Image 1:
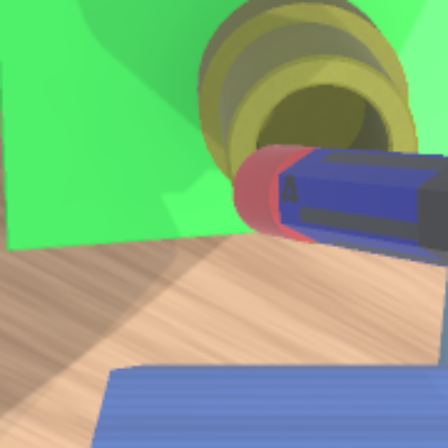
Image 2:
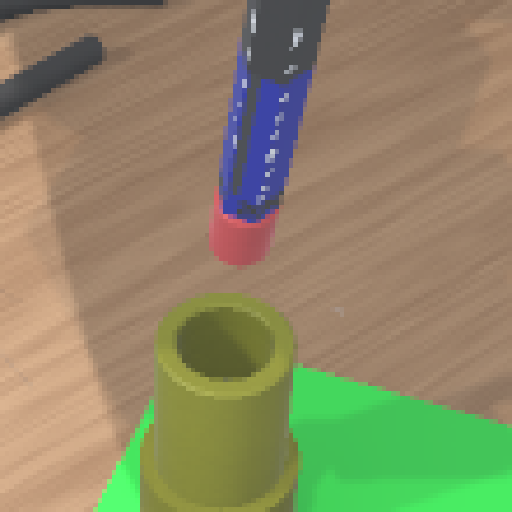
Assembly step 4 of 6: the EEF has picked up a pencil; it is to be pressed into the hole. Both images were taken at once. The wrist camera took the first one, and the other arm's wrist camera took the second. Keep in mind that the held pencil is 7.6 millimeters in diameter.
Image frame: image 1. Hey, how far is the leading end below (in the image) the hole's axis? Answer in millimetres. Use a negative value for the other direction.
0.7
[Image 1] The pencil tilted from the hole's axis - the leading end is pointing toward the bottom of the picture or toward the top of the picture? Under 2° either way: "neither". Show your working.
Leading end at (272,189)
30 mm back along its center line: (409,206)
If it were straight, that would be at (295,284)
The difference has a component of 65.7 px toward the top of the picture
At about 14.13 px/mm, that's 65.7 / 14.13 = 4.6 mm
Its back end leans asin(4.6 / 30) = 9° that way, so its leading end points toward the bottom of the picture
Answer: Down
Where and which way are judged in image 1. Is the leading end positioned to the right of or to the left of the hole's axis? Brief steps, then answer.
Leading end at (272,189), hole at (323,150)
Gap along the axis ≈ 12.1 mm
Pushed straight in, it lands at (265,160)
Its miss has a component of 58.1 px left
Scale that way ≈ 11.17 px/mm
Offset = 58.1 / 11.17 = 5.2 mm
Answer: Left
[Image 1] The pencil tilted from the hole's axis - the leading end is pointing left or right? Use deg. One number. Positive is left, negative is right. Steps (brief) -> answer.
Leading end at (272,189)
30 mm back along its center line: (409,206)
If it were straight, that would be at (295,284)
The difference has a component of 117.4 px right
At about 14.49 px/mm, that's 117.4 / 14.49 = 8.1 mm
Its back end leans asin(8.1 / 30) = 16° that way, so its leading end points left
Answer: 16
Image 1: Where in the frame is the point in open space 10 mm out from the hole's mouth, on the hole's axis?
(332,173)
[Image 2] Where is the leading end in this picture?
(239,242)
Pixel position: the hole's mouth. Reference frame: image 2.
(225,341)
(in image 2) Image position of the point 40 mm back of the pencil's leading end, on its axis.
(278,48)
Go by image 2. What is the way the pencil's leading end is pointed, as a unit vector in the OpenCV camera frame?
[0.00, 0.40, 0.92]
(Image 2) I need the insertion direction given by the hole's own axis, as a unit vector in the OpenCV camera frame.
[0.03, 0.66, 0.75]
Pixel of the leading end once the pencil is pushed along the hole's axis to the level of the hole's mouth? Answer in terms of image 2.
(235,311)
